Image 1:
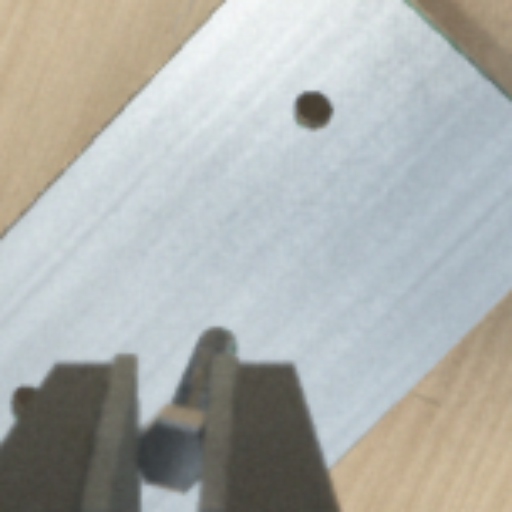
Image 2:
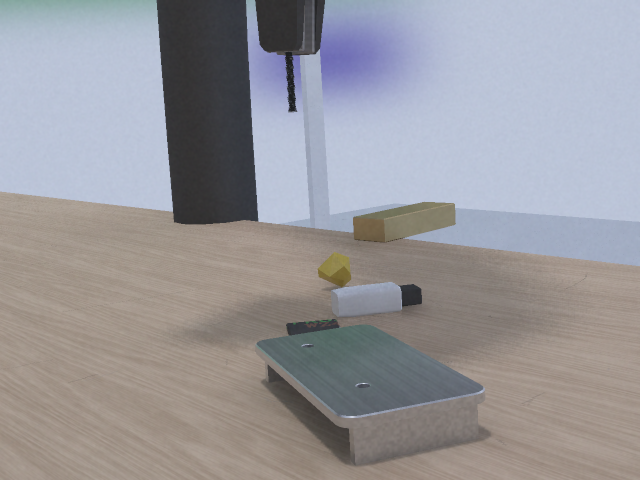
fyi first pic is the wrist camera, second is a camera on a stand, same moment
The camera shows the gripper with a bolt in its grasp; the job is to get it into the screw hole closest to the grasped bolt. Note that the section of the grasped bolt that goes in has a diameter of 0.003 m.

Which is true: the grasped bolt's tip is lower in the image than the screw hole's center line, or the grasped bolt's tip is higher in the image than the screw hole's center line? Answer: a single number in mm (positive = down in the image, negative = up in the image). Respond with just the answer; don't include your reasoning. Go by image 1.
0.0
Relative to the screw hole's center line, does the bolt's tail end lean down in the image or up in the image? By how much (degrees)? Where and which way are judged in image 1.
0 degrees
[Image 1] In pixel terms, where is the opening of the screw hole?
[312, 110]
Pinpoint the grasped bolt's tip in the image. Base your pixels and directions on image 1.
[218, 344]
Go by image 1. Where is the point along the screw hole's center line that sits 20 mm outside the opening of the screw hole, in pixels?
[292, 158]
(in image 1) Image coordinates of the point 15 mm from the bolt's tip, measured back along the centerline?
[187, 418]
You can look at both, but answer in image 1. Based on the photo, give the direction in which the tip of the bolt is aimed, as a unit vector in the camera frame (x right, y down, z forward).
[0.12, -0.16, 0.98]
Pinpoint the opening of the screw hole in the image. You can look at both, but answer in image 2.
[308, 345]
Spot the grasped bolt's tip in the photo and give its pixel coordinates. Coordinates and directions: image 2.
[292, 112]
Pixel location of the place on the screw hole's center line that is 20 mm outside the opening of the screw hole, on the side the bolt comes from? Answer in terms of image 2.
[304, 284]
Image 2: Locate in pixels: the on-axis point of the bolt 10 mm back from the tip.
[290, 79]
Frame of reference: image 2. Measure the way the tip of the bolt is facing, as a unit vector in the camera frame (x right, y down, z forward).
[0.06, 0.99, 0.15]
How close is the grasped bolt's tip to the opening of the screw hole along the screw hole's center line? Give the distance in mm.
74.3 mm
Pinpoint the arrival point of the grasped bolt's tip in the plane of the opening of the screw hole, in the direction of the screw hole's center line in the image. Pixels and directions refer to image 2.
[308, 345]
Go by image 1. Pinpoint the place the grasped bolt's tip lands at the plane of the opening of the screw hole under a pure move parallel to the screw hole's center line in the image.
[313, 110]
